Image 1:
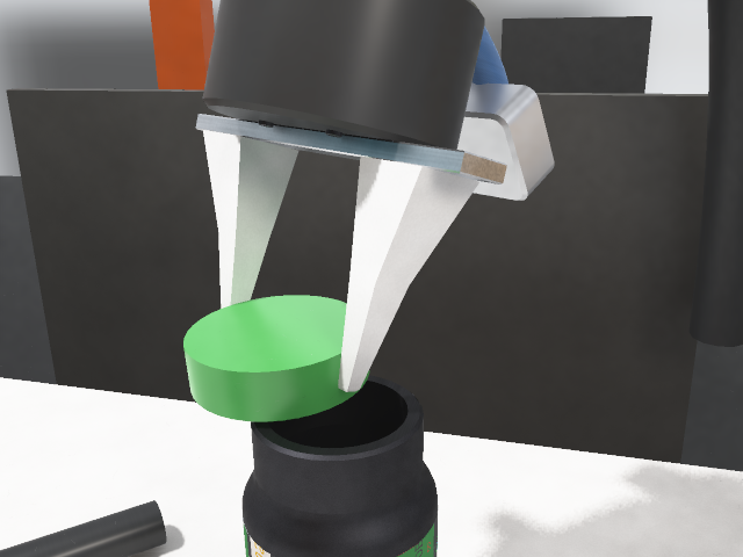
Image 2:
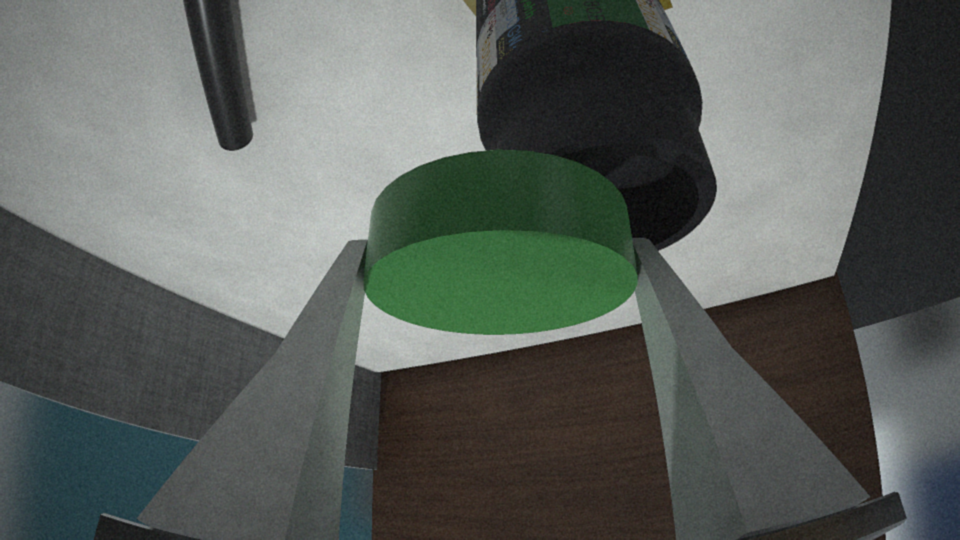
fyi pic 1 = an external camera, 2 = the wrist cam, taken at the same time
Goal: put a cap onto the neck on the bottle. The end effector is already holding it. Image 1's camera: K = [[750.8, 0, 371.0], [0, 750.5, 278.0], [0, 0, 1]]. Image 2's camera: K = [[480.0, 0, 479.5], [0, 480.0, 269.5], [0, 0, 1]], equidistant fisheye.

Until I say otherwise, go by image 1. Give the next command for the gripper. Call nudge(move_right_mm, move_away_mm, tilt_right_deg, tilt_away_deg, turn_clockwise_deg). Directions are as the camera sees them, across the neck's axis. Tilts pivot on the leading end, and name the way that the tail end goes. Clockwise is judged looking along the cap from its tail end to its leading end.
nudge(17.7, -20.6, 2, 1, 0)
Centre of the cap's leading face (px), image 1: [281, 375]
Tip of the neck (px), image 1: [337, 409]
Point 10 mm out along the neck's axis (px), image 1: [336, 381]
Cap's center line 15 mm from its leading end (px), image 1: [276, 334]
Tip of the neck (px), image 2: [610, 214]
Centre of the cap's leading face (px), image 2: [499, 228]
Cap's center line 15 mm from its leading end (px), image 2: [500, 287]
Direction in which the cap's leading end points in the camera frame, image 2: [0.00, -0.91, 0.41]
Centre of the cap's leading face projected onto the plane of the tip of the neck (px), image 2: [498, 217]
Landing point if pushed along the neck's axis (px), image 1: [281, 383]
